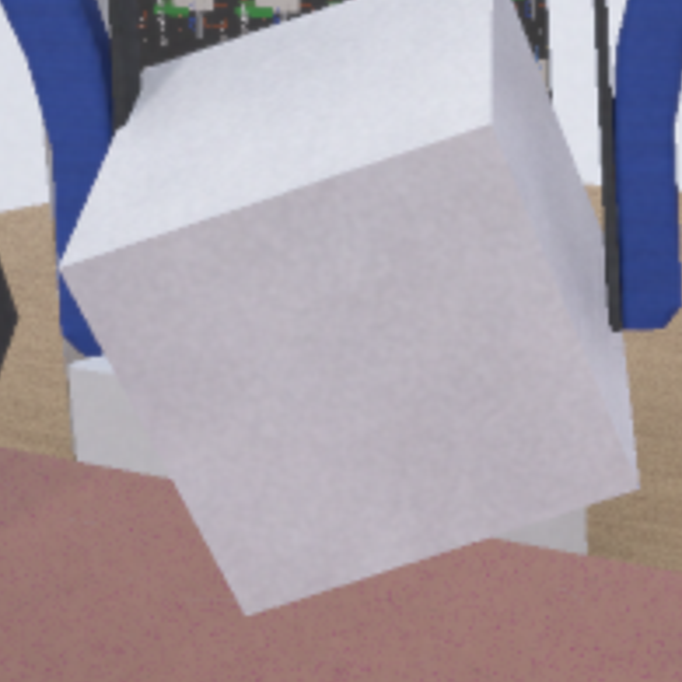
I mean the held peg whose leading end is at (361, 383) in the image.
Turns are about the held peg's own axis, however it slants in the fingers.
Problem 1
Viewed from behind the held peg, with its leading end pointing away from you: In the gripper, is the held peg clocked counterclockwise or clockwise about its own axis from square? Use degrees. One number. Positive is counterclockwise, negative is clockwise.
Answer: -17.6

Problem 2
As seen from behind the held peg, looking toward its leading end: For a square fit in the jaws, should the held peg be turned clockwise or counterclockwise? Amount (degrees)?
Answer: counterclockwise, 17.6 degrees

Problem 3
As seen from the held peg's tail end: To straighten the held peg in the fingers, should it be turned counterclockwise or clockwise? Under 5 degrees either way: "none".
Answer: counterclockwise
